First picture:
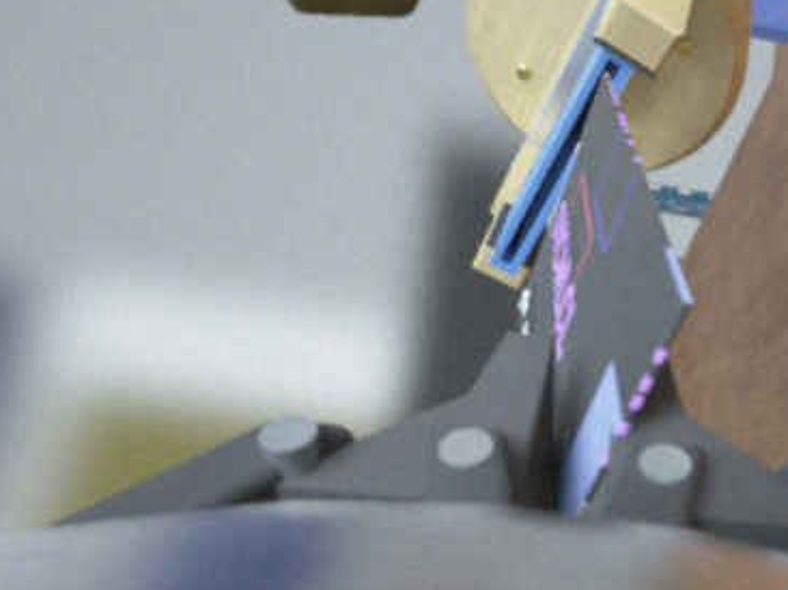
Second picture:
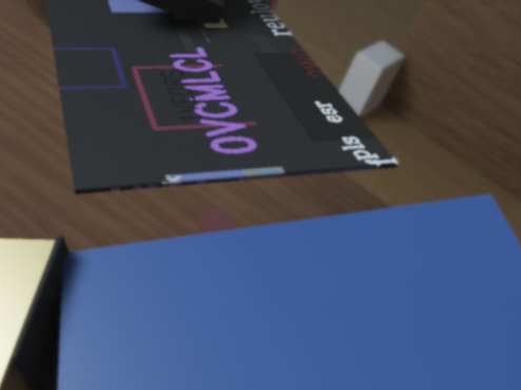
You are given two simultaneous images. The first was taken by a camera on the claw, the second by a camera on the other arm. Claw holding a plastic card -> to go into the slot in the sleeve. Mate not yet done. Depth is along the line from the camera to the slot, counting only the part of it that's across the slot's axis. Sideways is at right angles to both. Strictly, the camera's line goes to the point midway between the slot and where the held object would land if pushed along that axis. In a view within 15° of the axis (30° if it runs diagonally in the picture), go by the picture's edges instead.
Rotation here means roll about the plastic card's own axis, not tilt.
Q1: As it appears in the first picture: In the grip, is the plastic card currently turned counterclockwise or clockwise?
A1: Clockwise
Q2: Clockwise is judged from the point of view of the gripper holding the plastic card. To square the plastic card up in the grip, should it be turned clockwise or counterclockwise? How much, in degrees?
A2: 17° counterclockwise
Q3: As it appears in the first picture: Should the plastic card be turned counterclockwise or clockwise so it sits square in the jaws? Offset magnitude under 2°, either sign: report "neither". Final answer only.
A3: Counterclockwise
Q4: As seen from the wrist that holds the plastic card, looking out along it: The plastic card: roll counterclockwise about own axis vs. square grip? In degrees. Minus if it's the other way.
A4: -17
